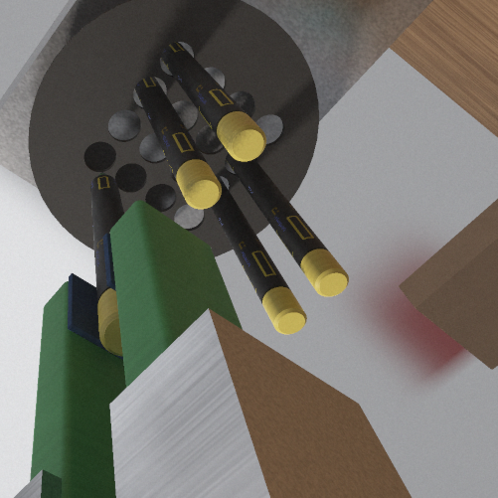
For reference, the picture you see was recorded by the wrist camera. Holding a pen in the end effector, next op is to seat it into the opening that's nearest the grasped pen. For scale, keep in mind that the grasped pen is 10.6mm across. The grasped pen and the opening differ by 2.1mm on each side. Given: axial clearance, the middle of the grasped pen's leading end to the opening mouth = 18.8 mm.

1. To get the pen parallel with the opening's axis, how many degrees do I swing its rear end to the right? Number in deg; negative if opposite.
+1
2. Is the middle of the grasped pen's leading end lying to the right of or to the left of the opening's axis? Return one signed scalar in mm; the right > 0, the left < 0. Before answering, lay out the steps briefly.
Leading end at (102, 172), opening at (100, 157)
Gap along the axis ≈ 18.8 mm
Pushed straight in, it lands at (99, 156)
Its miss has a component of 1.1 px to the left
Scale that way ≈ 2.21 px/mm
Offset = 1.1 / 2.21 = 0.5 mm
So: -0.5
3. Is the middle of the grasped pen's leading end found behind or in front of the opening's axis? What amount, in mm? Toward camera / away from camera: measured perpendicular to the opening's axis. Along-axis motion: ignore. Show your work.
Leading end at (102, 172), opening at (100, 157)
Gap along the axis ≈ 18.8 mm
Pushed straight in, it lands at (99, 156)
Its miss has a component of 1.1 px toward the viewer
Scale that way ≈ 2.04 px/mm
Offset = 1.1 / 2.04 = 0.5 mm
So: In front, 0.5 mm
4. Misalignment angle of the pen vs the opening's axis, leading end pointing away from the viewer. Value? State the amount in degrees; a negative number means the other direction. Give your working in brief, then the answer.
Leading end at (102, 172)
50 mm back along its center line: (107, 208)
If it were straight, that would be at (113, 230)
The difference has a component of 22.0 px toward the viewer
At about 2.53 px/mm, that's 22.0 / 2.53 = 8.7 mm
Its rear end leans asin(8.7 / 50) = 10° that way, so its leading end points away from the viewer
So: +10
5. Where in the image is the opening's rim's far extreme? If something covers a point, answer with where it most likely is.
(103, 171)
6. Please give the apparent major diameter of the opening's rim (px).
33 px
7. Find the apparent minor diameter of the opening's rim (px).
30 px
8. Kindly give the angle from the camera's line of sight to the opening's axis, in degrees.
23°
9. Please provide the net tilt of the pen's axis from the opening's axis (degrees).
10°
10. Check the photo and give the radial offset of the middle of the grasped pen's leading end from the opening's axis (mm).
0.7 mm
